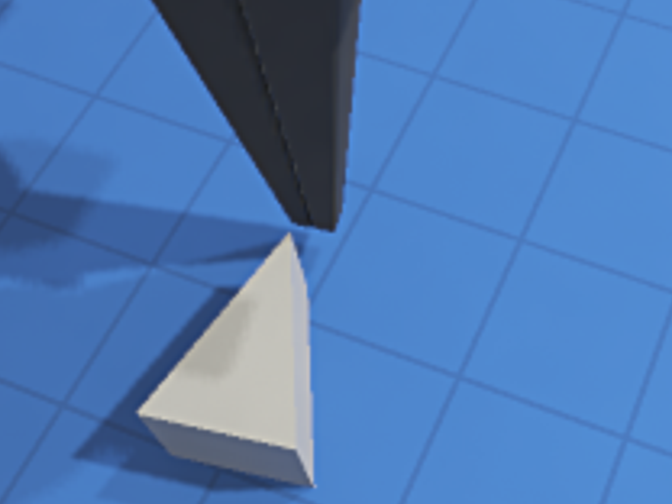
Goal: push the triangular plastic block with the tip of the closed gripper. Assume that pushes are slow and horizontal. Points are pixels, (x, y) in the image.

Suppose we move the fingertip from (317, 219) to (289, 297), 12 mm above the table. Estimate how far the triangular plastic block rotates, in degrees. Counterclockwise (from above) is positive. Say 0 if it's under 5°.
0
